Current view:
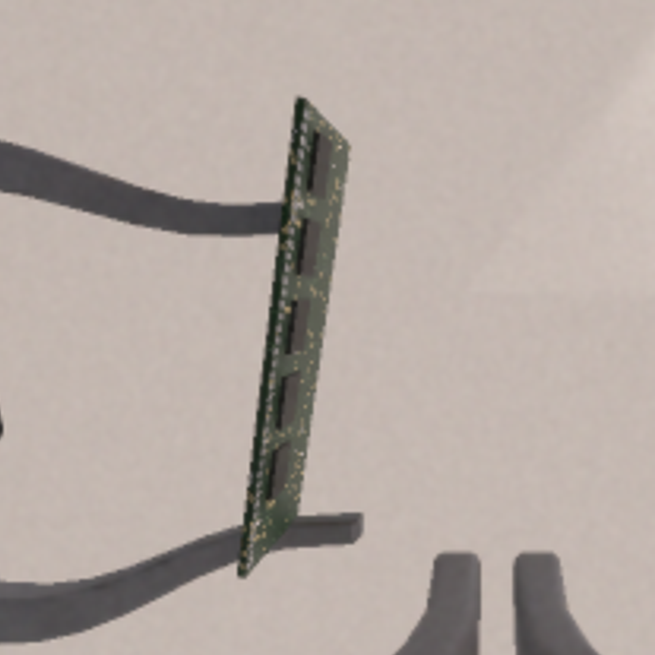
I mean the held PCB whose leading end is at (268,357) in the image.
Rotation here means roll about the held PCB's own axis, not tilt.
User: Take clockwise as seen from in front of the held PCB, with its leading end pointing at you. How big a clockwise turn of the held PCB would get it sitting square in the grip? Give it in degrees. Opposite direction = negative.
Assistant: -16
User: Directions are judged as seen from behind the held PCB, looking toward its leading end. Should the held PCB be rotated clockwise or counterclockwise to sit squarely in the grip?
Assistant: Clockwise
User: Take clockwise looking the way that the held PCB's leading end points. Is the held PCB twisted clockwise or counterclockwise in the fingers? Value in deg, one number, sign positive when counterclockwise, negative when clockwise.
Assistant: 16
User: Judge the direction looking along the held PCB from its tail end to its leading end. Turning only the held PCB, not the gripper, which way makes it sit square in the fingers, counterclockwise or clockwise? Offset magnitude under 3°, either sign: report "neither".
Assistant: Clockwise
